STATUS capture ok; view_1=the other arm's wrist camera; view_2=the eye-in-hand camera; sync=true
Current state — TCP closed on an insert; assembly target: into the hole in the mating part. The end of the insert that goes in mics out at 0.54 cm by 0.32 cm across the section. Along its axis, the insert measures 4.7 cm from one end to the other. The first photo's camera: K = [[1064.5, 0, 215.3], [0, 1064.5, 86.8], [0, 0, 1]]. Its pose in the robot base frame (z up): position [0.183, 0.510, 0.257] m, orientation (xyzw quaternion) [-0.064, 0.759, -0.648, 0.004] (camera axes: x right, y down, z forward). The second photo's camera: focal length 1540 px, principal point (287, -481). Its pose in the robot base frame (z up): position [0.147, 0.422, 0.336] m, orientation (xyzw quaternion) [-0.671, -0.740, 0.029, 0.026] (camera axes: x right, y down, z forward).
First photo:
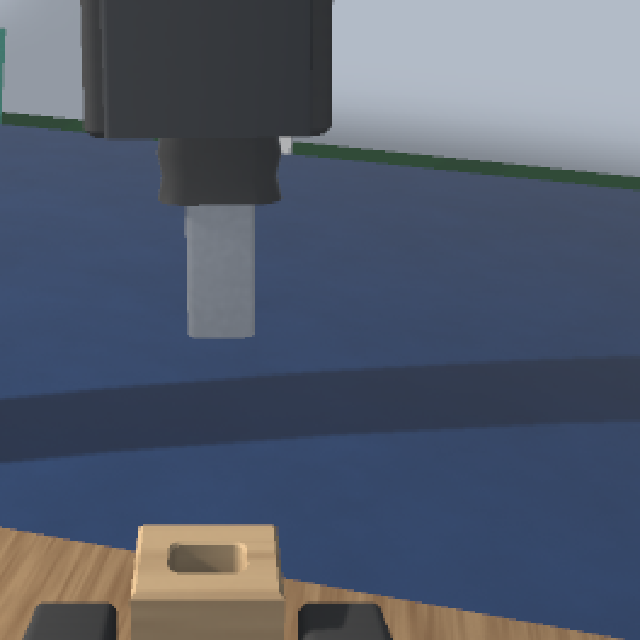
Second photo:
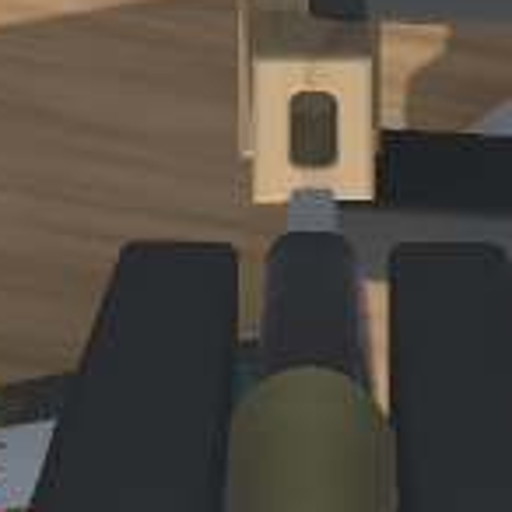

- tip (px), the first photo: (221, 330)
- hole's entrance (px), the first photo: (207, 556)
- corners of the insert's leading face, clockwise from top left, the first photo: (188, 324), (253, 323), (255, 337), (187, 338)
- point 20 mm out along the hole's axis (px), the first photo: (207, 331)
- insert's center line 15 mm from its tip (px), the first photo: (219, 149)
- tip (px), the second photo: (312, 224)
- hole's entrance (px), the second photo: (312, 129)
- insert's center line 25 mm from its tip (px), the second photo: (310, 439)
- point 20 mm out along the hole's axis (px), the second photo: (319, 241)
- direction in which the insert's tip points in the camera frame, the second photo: [0.02, -0.01, 1.00]
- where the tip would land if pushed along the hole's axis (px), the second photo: (307, 116)
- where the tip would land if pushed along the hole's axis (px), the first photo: (221, 553)
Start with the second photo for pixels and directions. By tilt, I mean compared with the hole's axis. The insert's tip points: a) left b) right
b
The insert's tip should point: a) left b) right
a
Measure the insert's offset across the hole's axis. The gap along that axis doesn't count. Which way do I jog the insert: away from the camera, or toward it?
away
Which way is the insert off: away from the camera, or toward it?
toward
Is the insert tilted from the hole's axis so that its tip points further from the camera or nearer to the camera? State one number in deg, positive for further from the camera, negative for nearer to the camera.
-1
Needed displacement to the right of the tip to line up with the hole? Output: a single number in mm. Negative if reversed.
0.4
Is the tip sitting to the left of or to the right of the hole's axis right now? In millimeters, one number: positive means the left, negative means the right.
0.4
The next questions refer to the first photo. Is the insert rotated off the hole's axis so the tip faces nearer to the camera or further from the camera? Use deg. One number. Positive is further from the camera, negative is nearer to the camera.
-2
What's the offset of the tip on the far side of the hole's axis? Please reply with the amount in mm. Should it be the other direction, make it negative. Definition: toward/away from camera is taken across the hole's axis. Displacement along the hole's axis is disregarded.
0.5
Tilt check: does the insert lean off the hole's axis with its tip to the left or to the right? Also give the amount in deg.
right, 1°
